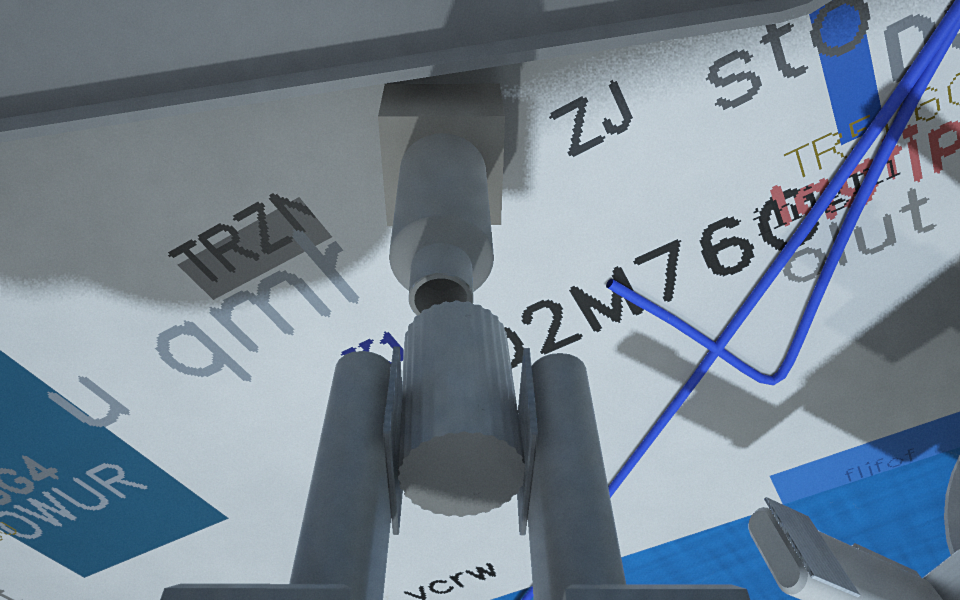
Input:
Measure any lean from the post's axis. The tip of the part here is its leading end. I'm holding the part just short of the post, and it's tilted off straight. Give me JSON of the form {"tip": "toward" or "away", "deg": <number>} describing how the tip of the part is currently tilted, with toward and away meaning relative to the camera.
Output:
{"tip": "away", "deg": 2}
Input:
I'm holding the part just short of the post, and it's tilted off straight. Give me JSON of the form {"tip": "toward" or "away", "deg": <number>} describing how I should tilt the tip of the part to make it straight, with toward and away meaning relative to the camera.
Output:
{"tip": "toward", "deg": 2}
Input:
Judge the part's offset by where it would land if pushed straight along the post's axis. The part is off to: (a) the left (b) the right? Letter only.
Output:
b
